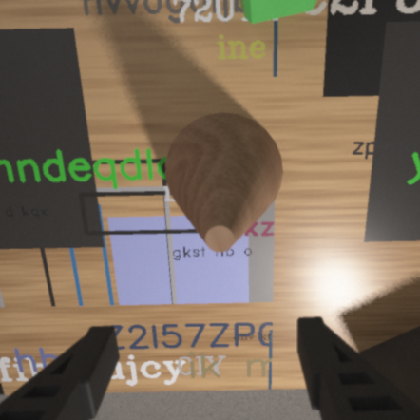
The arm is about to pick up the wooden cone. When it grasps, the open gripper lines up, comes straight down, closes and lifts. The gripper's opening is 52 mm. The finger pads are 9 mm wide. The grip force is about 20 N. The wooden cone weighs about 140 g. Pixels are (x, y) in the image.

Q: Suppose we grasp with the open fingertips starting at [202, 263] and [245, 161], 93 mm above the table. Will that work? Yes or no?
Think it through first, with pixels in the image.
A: Way in: clear.
The fingers overlap it by 21 mm from their tips.
Width at the pads: 23 mm
Once gripped, the pads press on it about 15° from head-on.
Weight: about 140 g
Center of mass: [223, 185], 0 mm horizontally from the middle of where it's gripped
The pads can hold that.
Answer: Yes
